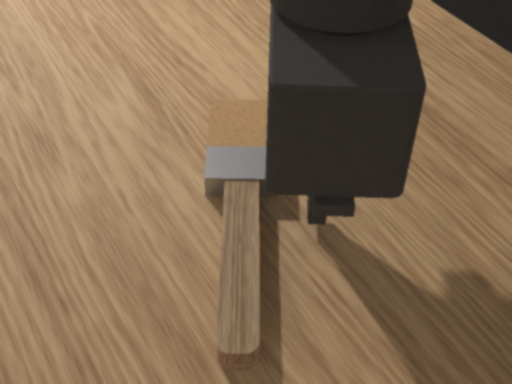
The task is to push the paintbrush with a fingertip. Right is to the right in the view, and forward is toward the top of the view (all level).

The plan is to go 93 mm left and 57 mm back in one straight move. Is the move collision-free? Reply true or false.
false
